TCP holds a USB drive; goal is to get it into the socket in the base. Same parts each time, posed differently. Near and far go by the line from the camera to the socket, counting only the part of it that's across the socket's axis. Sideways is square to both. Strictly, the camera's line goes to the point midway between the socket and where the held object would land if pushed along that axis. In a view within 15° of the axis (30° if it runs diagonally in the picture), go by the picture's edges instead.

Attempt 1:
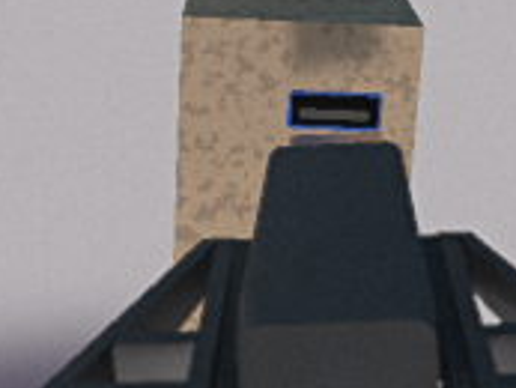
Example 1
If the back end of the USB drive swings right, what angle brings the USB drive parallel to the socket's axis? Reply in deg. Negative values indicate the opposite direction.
3.7

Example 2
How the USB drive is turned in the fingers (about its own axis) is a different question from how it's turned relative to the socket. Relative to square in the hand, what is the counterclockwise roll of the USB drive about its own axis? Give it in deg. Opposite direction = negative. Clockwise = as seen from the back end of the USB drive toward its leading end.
1.4

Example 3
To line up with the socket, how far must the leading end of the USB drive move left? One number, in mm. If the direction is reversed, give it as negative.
-0.9

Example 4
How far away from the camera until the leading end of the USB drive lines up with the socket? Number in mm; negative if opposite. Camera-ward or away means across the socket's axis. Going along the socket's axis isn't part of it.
-1.7

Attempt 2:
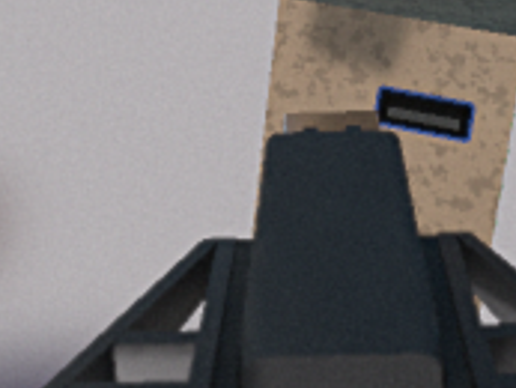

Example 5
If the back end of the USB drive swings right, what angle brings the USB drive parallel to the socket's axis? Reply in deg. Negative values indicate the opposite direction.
-13.1

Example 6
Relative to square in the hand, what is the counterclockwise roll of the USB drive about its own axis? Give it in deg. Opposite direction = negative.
0.0

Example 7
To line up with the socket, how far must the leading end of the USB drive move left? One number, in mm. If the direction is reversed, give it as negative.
-10.0

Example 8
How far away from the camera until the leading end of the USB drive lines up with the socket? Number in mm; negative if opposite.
-4.6

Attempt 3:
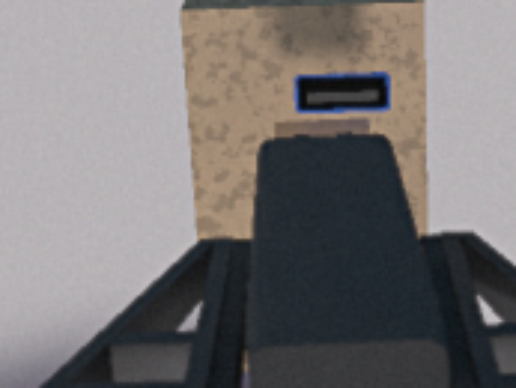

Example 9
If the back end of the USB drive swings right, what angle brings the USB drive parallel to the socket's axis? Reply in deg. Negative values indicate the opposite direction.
-2.1

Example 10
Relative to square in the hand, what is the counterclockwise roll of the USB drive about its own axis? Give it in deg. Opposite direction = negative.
0.0

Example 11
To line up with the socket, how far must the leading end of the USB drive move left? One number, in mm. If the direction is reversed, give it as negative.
-3.0

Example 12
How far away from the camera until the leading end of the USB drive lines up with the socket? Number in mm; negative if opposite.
-2.5
